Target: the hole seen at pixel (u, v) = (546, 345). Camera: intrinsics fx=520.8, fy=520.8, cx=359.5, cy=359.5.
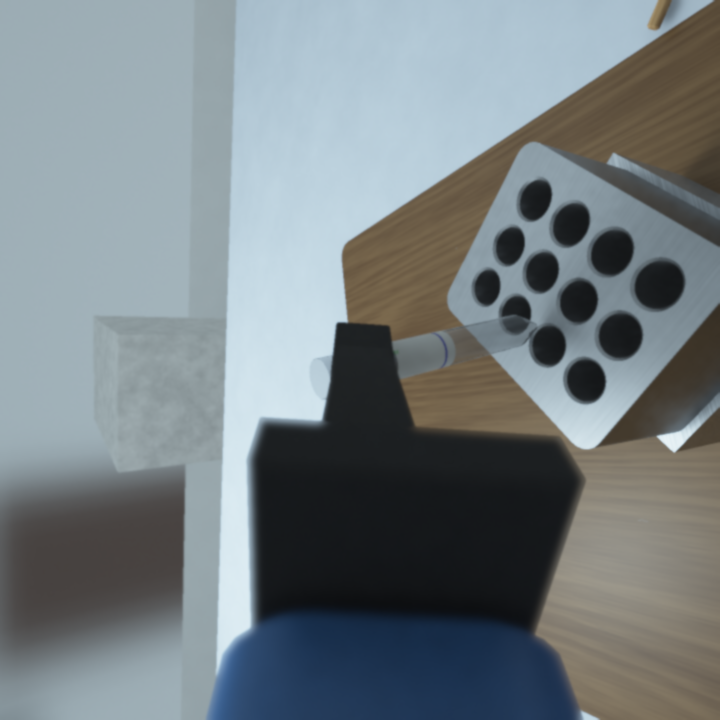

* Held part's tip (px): (534, 326)
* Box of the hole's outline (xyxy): [530, 325, 564, 365]
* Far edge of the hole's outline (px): (530, 345)
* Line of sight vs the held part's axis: 39°
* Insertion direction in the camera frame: [0.84, -0.02, 0.54]
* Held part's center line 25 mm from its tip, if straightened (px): (488, 325)
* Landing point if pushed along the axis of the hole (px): (540, 326)
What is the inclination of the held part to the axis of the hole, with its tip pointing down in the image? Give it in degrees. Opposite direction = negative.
-10
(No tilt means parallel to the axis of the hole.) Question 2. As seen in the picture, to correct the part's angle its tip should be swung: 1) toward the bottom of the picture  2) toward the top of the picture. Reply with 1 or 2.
1
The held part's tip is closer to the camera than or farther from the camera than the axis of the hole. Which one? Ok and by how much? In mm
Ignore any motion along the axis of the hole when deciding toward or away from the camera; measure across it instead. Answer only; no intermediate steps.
3 mm farther
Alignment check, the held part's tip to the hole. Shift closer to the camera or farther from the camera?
Closer
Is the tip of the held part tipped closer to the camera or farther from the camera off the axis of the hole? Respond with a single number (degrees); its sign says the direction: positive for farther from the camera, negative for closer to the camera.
1
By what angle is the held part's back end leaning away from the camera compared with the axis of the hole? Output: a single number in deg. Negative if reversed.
-1
